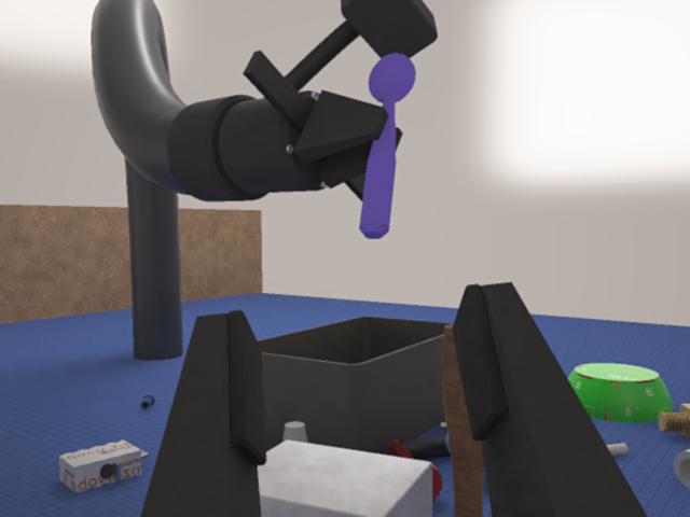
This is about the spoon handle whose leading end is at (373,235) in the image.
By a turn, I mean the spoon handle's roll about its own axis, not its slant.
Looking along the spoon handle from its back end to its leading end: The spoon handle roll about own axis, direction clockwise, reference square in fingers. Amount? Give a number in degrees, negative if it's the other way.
-22
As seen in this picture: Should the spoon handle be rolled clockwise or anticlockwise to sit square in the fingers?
anticlockwise
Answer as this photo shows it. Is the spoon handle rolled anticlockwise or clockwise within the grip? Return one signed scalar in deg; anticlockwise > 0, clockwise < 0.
-22
